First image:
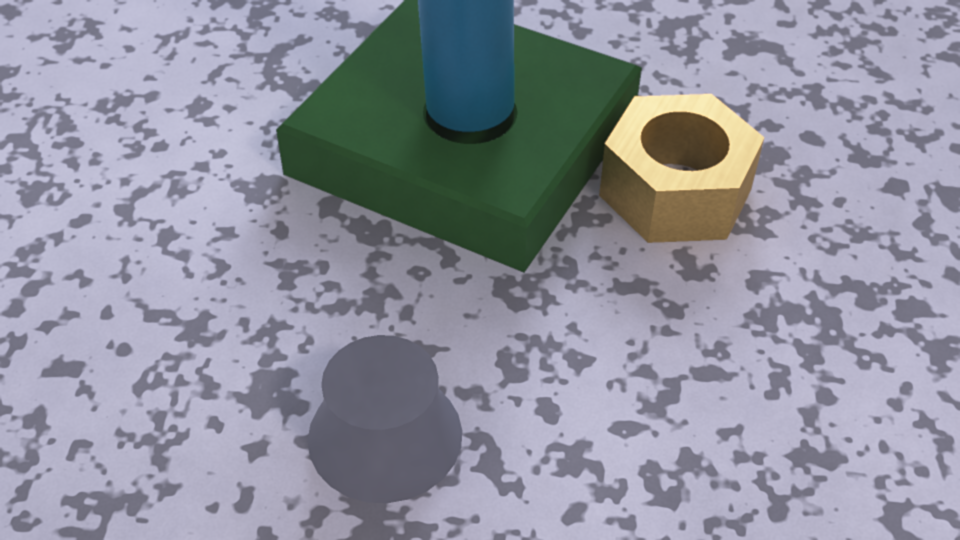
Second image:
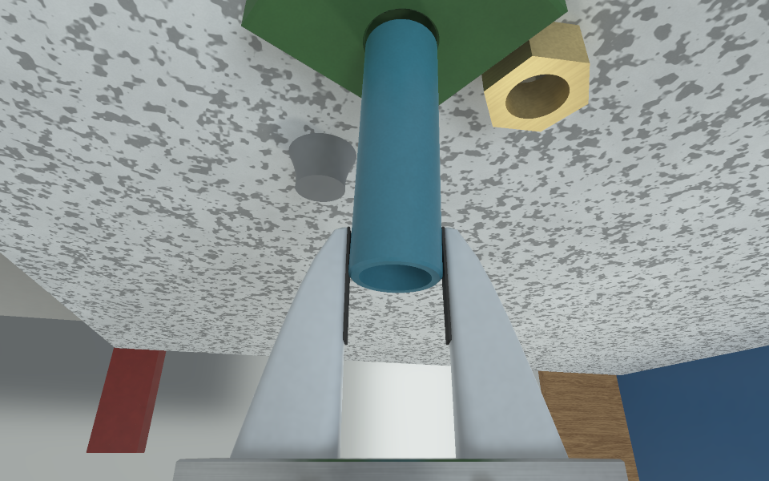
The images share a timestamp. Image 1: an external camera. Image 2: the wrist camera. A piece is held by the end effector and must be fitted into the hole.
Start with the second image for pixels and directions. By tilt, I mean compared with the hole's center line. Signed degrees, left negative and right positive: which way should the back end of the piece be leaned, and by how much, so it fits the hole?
+2°
